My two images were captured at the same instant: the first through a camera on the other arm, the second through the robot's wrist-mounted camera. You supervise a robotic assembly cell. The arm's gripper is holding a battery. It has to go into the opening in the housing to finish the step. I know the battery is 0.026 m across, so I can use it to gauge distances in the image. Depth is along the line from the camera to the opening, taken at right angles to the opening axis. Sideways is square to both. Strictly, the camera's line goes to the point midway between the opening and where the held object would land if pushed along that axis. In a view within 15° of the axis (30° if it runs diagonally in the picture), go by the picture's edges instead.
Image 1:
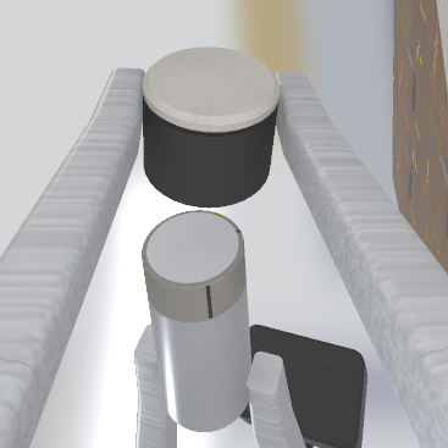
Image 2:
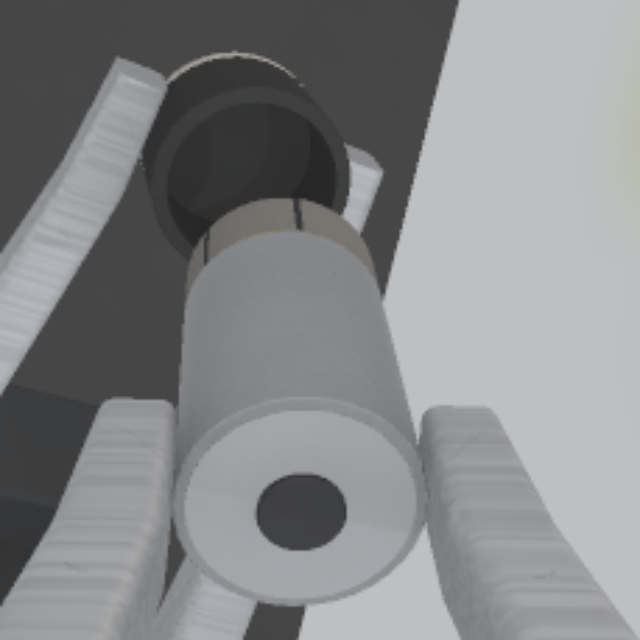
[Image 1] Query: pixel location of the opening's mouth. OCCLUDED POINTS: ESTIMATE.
(207, 160)
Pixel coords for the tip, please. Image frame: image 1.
(192, 244)
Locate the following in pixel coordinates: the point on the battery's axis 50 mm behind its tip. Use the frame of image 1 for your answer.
(207, 383)
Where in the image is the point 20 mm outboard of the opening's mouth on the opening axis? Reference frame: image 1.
(203, 220)
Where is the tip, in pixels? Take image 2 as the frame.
(280, 283)
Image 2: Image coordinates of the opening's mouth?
(252, 186)
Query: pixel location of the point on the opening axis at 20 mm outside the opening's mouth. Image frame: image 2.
(277, 234)
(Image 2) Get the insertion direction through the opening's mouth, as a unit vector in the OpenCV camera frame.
[-0.19, -0.38, 0.91]
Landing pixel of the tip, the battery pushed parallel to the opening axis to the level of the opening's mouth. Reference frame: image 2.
(253, 225)
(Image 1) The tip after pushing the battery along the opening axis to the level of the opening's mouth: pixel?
(196, 177)
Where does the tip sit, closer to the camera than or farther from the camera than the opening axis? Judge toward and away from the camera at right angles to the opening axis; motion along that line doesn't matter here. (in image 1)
closer
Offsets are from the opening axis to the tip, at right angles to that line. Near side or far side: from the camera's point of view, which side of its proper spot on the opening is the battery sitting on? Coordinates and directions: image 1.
Near side
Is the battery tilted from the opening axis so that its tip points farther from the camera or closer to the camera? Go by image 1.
farther
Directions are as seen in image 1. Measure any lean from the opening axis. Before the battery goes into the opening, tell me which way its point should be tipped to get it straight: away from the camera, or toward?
Toward
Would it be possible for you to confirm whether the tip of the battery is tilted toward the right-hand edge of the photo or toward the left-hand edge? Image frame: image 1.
It is tilted toward the left-hand edge.
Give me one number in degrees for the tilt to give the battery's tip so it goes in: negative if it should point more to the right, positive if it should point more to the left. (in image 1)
-7°
